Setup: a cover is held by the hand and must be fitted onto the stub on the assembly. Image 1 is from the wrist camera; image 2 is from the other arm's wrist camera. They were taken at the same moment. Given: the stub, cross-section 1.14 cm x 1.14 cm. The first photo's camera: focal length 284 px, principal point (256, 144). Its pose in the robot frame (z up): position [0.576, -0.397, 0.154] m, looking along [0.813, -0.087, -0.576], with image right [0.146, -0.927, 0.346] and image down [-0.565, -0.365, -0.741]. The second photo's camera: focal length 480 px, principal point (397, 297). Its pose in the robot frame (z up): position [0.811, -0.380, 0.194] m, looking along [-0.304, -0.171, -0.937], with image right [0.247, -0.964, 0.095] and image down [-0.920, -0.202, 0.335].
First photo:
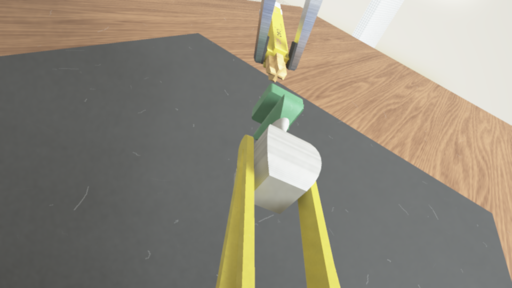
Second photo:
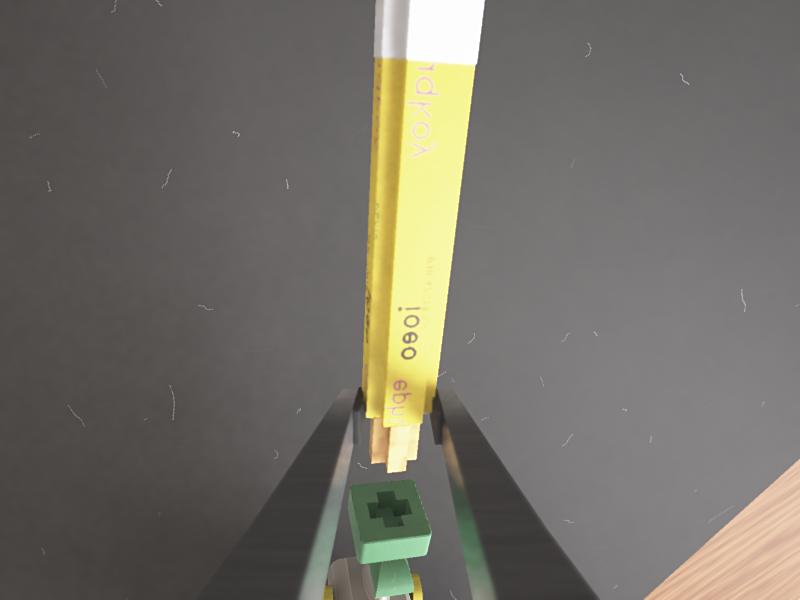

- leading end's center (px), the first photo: (277, 104)
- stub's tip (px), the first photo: (276, 75)
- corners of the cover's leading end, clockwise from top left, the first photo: (270, 82), (303, 99), (282, 125), (251, 109)
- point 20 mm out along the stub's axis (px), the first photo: (278, 94)
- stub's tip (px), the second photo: (392, 460)
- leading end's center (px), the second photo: (389, 508)
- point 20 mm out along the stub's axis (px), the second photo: (387, 514)
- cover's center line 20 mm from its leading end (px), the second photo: (380, 555)
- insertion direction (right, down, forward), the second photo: [0.06, -0.90, -0.43]
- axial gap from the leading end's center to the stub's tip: 22.7 mm
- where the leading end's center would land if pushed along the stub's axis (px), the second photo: (394, 447)
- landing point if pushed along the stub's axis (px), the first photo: (275, 81)
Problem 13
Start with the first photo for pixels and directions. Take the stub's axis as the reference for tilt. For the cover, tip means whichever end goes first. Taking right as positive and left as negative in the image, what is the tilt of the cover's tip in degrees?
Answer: 4°
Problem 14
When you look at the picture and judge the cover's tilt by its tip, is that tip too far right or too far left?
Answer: The tip is too far right.
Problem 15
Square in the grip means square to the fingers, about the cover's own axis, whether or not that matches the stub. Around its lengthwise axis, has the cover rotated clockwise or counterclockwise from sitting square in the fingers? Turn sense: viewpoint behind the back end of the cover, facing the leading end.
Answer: clockwise
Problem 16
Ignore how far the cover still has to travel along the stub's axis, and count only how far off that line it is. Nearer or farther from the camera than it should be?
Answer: farther
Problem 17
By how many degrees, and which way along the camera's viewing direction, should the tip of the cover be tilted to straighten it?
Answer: 2° toward the camera
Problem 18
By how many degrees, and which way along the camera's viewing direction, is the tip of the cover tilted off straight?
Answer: 2° away from the camera
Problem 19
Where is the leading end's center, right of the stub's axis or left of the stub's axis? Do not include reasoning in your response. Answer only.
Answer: left
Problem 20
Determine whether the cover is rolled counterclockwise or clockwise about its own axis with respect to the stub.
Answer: clockwise
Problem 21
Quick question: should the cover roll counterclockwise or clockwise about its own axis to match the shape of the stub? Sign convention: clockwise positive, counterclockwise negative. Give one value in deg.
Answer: -3
